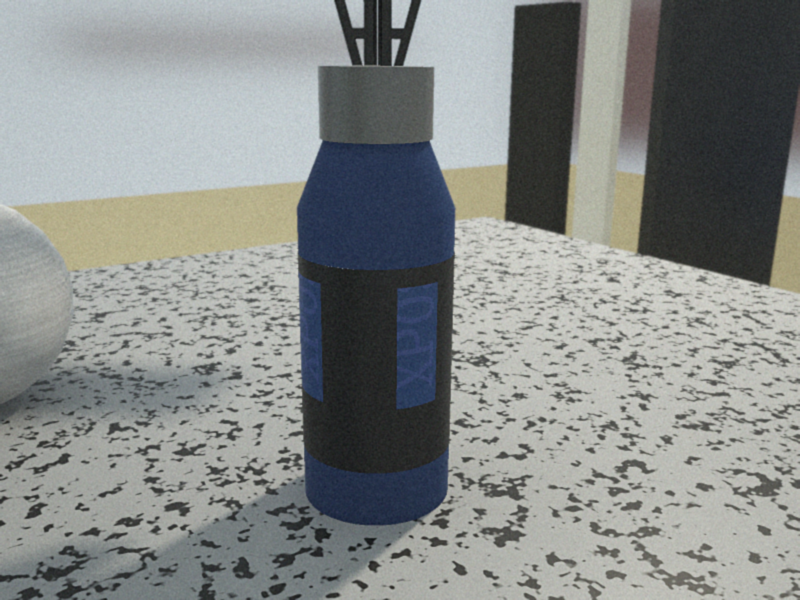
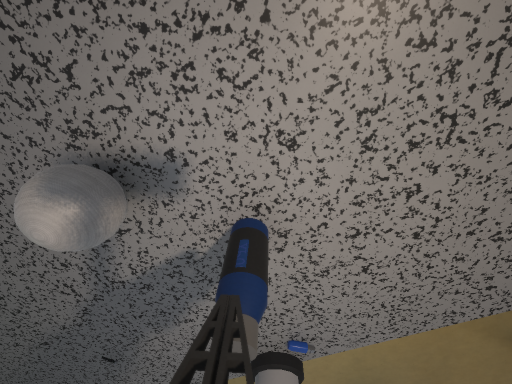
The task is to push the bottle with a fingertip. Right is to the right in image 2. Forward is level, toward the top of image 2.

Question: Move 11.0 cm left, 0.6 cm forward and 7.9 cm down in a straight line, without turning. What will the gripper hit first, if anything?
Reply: The ball
